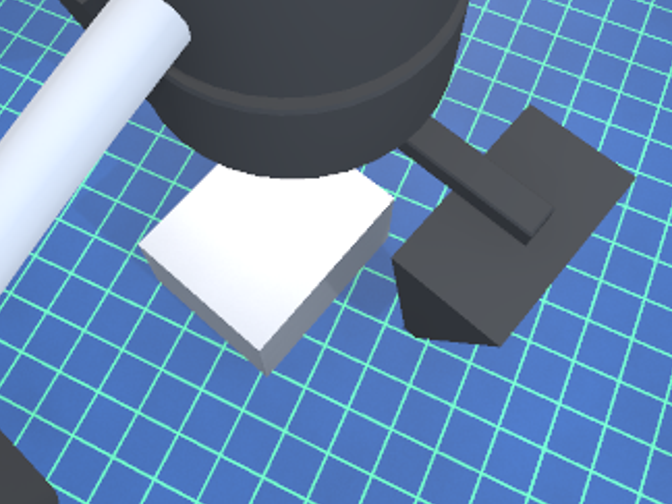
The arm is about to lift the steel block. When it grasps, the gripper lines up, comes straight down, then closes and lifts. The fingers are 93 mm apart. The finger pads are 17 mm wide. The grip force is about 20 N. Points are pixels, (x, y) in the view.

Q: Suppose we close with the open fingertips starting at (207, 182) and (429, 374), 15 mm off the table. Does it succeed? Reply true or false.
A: true
